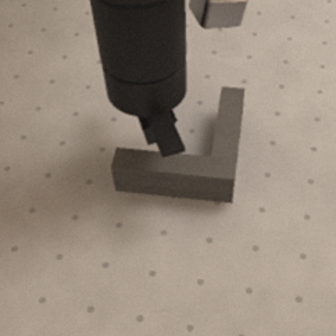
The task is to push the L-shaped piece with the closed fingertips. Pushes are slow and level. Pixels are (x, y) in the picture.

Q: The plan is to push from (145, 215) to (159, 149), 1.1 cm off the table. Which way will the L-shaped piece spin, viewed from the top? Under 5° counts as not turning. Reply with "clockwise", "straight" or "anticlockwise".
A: clockwise
